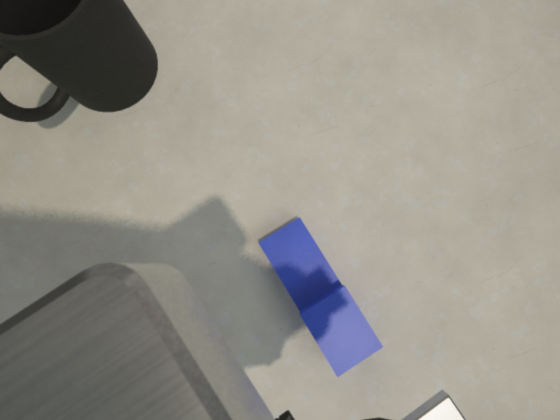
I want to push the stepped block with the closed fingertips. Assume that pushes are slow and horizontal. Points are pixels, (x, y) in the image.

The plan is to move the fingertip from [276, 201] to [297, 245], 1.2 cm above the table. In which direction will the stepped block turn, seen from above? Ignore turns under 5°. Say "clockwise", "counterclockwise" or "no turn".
no turn
